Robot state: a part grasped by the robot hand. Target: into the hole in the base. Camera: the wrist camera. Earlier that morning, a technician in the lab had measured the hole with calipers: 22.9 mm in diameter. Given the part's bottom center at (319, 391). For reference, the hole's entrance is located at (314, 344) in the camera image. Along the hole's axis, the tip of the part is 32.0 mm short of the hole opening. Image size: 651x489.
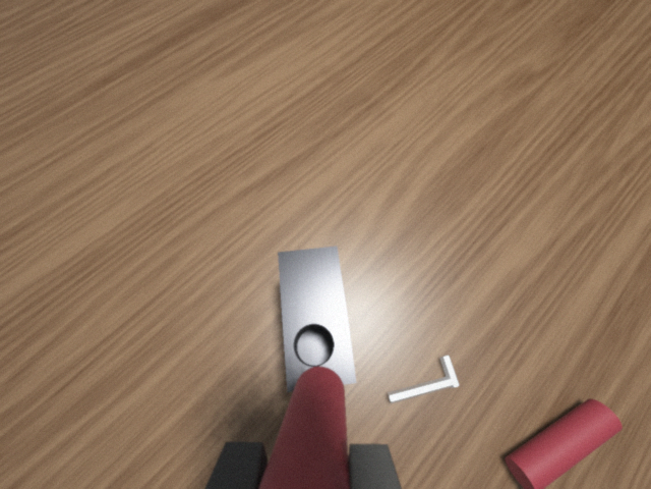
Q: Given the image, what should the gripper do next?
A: Swing the part's top 4° right and 17° up in the image, pivoting on its bottom. Shift the part 3.0 mm left and 20.8 mm up in the image. Then push it straight in.
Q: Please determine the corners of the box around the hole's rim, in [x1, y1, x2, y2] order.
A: [293, 323, 334, 366]
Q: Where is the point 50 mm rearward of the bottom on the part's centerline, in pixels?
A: (308, 468)
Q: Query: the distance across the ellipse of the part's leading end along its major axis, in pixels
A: 52 px
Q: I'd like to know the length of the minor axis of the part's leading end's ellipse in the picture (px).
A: 49 px
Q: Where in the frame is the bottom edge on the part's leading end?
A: (319, 417)
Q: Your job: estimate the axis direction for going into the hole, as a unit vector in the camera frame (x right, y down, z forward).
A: [-0.03, 0.35, 0.94]
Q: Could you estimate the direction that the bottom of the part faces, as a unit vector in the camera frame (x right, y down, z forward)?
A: [0.04, 0.07, 1.00]
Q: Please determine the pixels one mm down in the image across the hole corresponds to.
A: 1.9
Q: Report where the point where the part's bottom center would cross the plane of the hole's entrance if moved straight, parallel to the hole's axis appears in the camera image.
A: (319, 385)
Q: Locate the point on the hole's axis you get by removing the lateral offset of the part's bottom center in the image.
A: (313, 341)
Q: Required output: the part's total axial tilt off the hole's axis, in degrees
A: 17°
